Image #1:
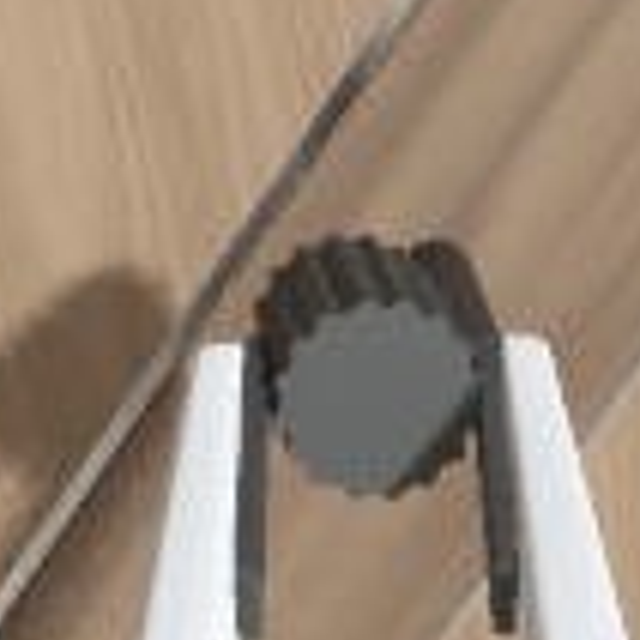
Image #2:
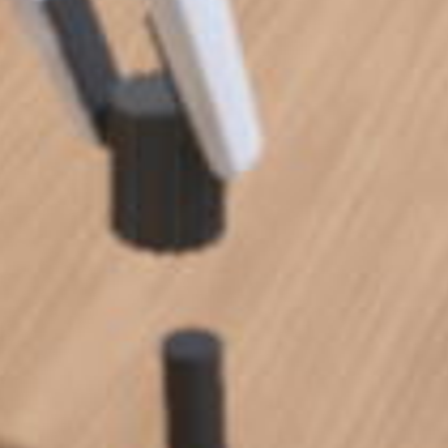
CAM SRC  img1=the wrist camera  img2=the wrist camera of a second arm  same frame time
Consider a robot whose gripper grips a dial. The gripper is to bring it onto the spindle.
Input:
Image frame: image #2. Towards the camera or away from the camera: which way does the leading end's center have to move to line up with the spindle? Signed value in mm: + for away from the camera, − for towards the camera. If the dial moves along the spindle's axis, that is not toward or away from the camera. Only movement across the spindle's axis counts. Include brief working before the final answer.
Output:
Image #2: leading end at [167, 227], spindle at [191, 342]
Image #1: leading end at [347, 323], spindle at [472, 388]
Let g be the gap along the axis, d the offset away from image #2's camera, and s the offset to the right in image #2
s ≈ -2.5 mm
In image #2 it looks 15.3 mm out along the axis: 0.87 g + 0.5 d = 15.3
In image #1 it looks -8.2 mm out along the axis: 0.33 g - 0.86 d - 0.38 s = -8.2
Solving: g = 9.4 mm, d = 14.2 mm
Answer: -14.2
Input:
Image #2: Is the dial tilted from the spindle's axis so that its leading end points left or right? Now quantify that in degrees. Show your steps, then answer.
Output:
Leading end at [167, 227]
10 mm back along its center line: [167, 160]
If it were straight, that would be at [163, 159]
The difference has a component of 3.9 px right
At about 7.74 px/mm, that's 3.9 / 7.74 = 0.5 mm
Its tail end leans asin(0.5 / 10) = 3° that way, so its leading end points left
Answer: left, 3 degrees
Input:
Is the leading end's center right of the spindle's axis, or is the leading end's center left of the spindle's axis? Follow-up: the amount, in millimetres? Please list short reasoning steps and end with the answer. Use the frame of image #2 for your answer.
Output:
Leading end at [167, 227], spindle at [191, 342]
Gap along the axis ≈ 9.5 mm
Pushed straight on, it lands at [170, 290]
Its miss has a component of 19.2 px left
Scale that way ≈ 7.73 px/mm
Offset = 19.2 / 7.73 = 2.5 mm
Answer: left, 2.5 mm
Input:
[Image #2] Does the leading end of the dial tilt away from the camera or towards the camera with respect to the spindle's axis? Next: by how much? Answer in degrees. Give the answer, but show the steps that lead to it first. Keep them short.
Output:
If it were straight, the dial would be seen about 63° from end-on
It's seen about 60° from end-on
Its tail end leans 63 - 60 = 3° towards the camera, so its leading end points away from the camera
Answer: away, 3 degrees
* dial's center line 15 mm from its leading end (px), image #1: [370, 381]
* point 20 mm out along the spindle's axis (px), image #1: [499, 470]
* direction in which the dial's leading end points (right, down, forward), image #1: [-0.14, -0.30, 0.94]
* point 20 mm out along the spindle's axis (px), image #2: [185, 202]
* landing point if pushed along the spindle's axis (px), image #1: [341, 292]
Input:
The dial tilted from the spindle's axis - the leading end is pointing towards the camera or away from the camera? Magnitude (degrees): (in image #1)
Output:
towards, 1 degree
